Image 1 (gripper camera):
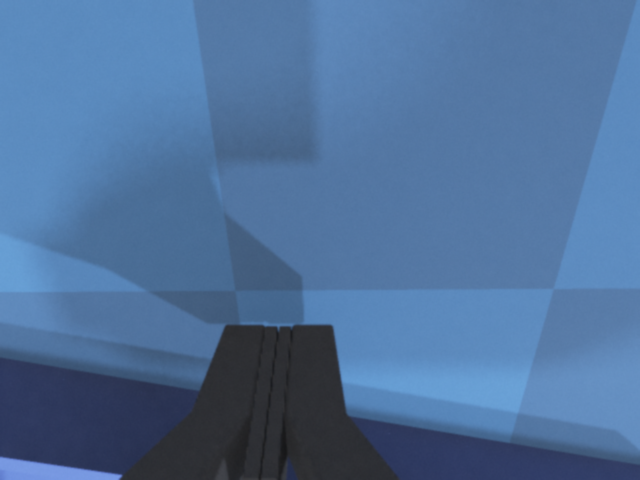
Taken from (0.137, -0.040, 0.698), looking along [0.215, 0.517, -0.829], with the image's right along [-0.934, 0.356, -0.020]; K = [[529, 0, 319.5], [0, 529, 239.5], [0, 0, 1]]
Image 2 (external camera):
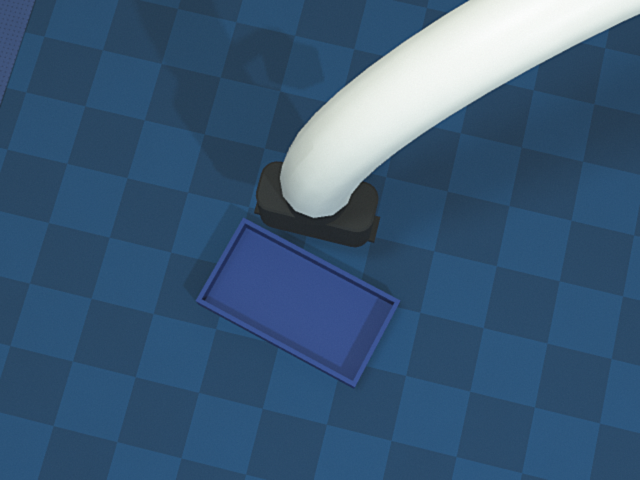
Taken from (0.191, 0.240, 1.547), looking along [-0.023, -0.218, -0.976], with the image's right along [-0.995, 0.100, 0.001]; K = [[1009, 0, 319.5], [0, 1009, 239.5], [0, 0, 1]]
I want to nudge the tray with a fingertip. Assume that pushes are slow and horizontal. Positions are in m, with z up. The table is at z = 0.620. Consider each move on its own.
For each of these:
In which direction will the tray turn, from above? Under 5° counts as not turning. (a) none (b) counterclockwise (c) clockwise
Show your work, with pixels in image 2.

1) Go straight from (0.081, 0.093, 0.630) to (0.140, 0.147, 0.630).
Center of mass: (298, 303)
Path: (421, 291) to (364, 356)
Looking along the push, its line passes 0.078 m left of the center of mass.
Pushing on the left turns it clockwise.
Answer: c

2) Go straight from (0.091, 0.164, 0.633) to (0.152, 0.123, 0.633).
Center of mass: (298, 303)
Path: (421, 369) to (349, 331)
Looking along the push, its line passes 0.001 m left of the center of mass.
That leaves almost no lever to turn it.
Answer: a
